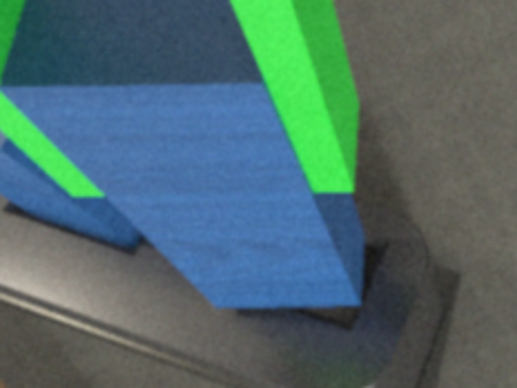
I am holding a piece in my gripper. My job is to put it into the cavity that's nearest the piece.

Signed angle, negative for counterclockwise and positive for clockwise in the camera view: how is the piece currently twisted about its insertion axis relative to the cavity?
-20.6°

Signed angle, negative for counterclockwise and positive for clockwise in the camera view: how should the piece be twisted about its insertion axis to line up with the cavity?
20.6°

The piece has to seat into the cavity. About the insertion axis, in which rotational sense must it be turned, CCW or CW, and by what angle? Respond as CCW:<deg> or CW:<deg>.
CW:20.6

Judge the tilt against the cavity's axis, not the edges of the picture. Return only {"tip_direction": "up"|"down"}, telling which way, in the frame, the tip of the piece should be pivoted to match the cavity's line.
{"tip_direction": "up"}

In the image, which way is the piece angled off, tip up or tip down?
Tip down

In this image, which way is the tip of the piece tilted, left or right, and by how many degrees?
Left, 2.5 degrees

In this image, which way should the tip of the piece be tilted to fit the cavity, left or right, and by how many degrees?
Right, 2.5 degrees

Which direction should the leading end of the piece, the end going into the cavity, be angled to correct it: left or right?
right

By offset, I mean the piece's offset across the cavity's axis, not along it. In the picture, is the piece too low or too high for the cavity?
It's too low in the picture.
